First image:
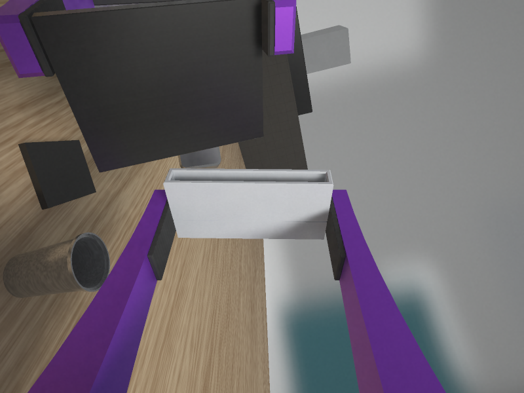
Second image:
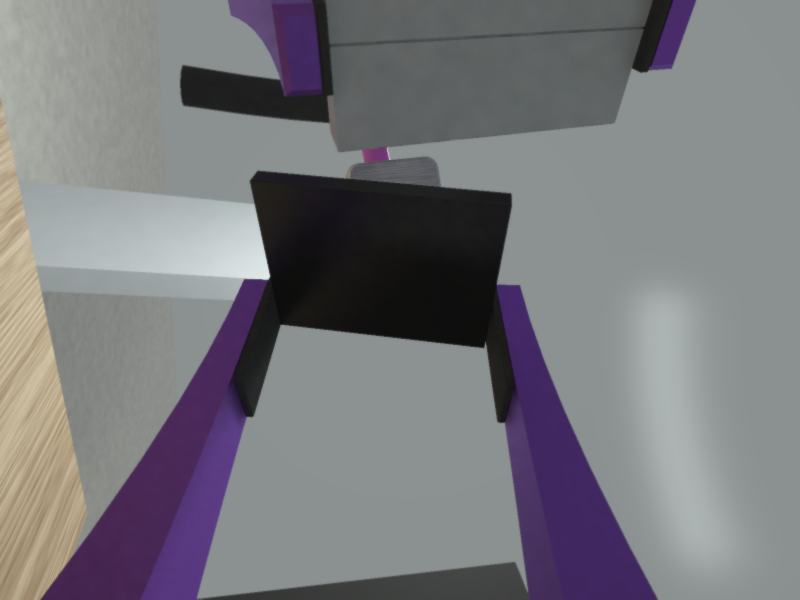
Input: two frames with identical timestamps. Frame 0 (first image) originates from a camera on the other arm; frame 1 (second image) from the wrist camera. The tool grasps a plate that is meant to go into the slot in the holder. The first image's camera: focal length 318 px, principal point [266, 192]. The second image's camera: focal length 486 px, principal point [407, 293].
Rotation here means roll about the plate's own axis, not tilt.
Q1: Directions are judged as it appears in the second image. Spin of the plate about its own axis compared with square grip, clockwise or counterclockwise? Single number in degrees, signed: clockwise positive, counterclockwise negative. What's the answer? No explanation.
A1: 7
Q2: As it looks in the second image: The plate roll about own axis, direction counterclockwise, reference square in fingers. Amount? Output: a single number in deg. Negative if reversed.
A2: -7
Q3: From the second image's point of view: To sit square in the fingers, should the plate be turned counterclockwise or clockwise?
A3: counterclockwise
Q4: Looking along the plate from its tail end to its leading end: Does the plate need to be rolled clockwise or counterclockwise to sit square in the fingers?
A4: clockwise
